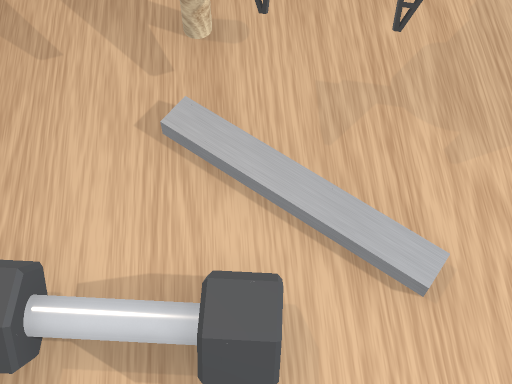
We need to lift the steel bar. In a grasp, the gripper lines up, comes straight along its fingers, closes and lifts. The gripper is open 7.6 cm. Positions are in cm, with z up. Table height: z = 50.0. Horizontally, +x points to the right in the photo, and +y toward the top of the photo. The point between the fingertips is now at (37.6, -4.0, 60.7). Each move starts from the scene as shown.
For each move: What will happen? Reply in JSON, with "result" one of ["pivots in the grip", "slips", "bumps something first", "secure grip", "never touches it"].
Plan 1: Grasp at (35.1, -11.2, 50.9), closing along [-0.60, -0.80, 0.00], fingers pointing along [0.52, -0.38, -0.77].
{"result": "secure grip"}
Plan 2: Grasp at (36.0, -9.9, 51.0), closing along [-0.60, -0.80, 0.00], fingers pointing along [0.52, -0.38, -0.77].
{"result": "secure grip"}
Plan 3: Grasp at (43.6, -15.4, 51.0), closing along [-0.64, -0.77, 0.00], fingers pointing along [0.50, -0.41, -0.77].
{"result": "pivots in the grip"}
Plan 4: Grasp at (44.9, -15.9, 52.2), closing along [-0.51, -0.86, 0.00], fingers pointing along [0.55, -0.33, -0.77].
{"result": "never touches it"}
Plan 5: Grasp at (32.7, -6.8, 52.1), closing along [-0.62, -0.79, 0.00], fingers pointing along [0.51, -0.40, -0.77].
{"result": "never touches it"}
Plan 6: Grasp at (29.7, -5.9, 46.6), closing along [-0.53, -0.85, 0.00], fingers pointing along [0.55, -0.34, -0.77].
{"result": "bumps something first"}
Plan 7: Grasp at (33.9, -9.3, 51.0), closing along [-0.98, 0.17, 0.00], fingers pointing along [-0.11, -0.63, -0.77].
{"result": "bumps something first"}
